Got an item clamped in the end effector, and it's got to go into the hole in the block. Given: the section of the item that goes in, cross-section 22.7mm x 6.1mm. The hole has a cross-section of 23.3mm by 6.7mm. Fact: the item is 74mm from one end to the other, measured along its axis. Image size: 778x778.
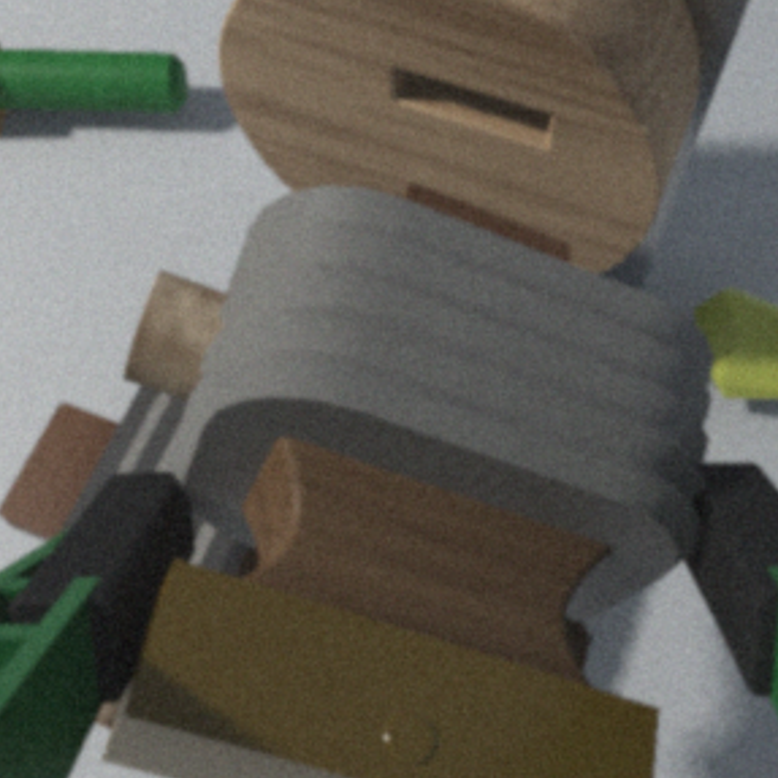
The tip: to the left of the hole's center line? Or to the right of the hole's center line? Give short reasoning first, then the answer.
Tip at (483, 226), hole at (470, 108)
Gap along the axis ≈ 22.3 mm
Pushed straight in, it lands at (538, 97)
Its miss has a component of 57.7 px to the right
Scale that way ≈ 7.14 px/mm
Offset = 57.7 / 7.14 = 8.1 mm
=> right

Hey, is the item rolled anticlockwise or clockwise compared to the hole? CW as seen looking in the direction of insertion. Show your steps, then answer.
Across its tip, its midline runs from (406, 196) to (558, 256)
Matched to the hole, that would run from (401, 212) to (566, 240)
So it's rolled about 17° clockwise
=> clockwise

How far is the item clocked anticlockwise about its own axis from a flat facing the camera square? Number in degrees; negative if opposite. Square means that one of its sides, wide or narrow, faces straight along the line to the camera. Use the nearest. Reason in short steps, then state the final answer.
Across its tip, its midline runs from (406, 196) to (558, 256)
Square to the camera, that would run from (401, 209) to (565, 243)
So it's rolled about 15° clockwise
=> -15

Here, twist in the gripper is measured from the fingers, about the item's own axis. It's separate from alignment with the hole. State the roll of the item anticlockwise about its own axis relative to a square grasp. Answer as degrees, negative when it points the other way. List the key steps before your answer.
Across its tip, its midline runs from (406, 196) to (558, 256)
Square in the fingers, that would run from (401, 216) to (566, 236)
So it's rolled about 21° clockwise
=> -21

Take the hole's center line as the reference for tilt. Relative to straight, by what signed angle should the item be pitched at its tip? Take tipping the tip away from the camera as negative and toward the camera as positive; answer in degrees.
+9°

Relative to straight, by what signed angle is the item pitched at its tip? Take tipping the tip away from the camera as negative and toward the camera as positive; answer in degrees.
-9°

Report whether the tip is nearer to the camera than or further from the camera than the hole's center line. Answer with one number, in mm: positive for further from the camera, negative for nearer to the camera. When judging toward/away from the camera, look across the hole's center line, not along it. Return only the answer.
-8.1

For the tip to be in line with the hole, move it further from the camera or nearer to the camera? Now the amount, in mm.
8.1 mm further
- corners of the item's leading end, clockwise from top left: (413, 181), (568, 243), (548, 268), (398, 209)
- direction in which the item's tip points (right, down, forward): [0.19, -0.85, 0.49]
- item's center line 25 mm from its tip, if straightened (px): (414, 389)
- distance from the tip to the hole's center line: 11.5 mm
